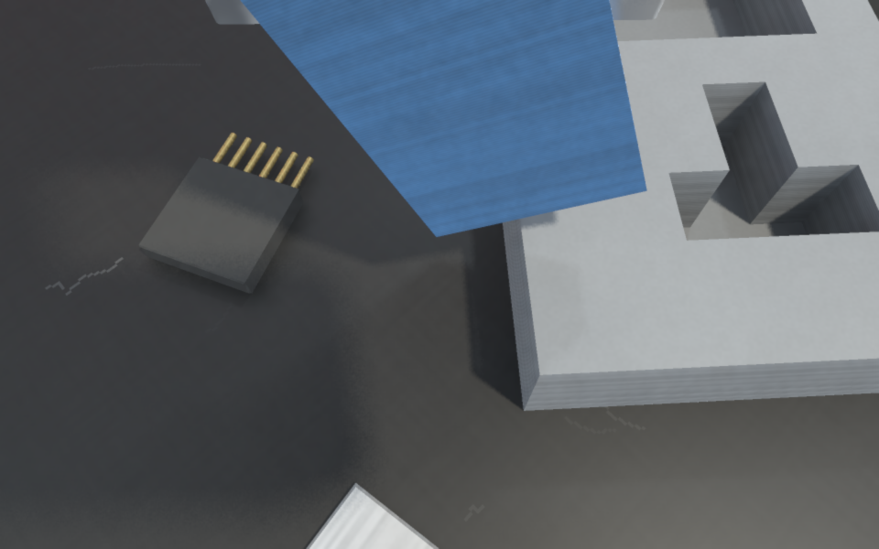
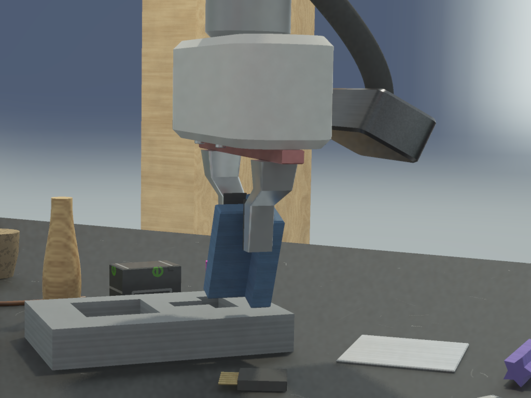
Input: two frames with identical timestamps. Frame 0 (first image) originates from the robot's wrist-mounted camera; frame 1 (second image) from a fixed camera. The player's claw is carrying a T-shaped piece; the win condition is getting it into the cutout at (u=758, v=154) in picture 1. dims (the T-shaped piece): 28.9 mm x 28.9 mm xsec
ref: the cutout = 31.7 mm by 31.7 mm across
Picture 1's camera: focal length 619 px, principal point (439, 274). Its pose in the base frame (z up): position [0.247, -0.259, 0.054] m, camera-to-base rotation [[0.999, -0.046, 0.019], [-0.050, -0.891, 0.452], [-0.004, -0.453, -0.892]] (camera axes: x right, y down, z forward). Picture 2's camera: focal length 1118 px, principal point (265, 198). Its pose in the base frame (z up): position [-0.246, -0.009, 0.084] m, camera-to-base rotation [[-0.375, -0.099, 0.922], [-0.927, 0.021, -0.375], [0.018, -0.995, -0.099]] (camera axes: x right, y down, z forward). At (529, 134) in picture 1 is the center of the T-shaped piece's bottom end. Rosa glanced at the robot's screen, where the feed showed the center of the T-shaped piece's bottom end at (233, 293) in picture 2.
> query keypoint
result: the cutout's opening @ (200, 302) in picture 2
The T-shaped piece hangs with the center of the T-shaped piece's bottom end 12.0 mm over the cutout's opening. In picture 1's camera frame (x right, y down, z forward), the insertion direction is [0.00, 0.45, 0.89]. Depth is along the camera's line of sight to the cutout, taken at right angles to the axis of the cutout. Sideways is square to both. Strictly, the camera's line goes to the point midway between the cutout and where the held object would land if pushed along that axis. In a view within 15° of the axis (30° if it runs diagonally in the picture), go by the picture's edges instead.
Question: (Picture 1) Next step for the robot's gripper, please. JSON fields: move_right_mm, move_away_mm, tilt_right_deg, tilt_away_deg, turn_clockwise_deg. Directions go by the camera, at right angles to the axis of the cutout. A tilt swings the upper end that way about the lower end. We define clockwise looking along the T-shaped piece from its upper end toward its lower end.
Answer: {"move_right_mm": 32.9, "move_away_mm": 23.8, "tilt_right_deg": 19, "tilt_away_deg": 11, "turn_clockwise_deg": -2}
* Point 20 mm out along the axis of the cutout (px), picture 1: (824, 63)
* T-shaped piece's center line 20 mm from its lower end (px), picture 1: (485, 33)
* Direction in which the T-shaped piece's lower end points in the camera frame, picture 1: [0.38, 0.42, 0.82]
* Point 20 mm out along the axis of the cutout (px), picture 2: (200, 265)
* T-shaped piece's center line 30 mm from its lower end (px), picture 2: (241, 240)
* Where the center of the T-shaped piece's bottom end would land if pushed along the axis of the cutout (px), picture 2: (233, 317)
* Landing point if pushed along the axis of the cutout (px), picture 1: (520, 182)

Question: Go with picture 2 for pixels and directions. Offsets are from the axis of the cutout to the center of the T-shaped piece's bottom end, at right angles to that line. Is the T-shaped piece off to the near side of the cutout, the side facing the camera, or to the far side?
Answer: near

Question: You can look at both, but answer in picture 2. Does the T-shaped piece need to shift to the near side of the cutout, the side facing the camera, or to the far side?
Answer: far

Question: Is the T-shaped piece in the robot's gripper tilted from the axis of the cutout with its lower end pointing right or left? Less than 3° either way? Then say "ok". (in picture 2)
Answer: Left

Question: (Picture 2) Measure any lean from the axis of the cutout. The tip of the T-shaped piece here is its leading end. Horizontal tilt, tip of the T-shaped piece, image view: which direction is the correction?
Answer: Right
